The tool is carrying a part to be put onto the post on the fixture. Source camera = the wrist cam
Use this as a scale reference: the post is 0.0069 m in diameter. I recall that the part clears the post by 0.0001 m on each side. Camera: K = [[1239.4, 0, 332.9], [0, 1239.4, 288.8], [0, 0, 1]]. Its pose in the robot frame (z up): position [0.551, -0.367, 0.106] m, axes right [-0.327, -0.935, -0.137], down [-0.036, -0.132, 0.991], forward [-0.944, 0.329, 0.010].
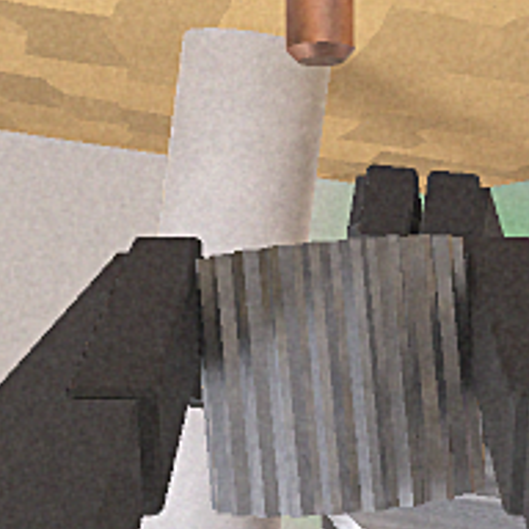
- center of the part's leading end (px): [328, 251]
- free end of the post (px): [320, 61]
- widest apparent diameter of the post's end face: 46 px
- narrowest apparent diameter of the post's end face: 11 px
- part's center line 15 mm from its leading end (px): [342, 407]
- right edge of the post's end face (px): [343, 61]
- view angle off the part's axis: 86°
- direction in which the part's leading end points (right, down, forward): [-0.09, -1.00, 0.04]
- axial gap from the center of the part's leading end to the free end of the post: 19.3 mm
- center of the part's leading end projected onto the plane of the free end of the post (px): [324, 52]
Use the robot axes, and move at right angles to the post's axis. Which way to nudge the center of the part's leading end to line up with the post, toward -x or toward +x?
-x
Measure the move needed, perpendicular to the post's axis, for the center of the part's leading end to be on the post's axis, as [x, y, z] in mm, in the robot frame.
[-3.4, 1.6, 0.3]
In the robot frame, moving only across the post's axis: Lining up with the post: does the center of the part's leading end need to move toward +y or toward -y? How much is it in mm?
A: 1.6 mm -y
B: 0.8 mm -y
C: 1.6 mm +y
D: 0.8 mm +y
C
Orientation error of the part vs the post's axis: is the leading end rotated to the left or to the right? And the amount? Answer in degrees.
4° left
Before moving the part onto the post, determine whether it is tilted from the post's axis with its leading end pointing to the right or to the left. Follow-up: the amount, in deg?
4° left
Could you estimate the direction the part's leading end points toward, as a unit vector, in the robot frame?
[0.02, 0.23, -0.97]
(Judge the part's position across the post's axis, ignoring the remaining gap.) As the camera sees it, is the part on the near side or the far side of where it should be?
the near side
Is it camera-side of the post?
Yes.
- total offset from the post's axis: 3.7 mm
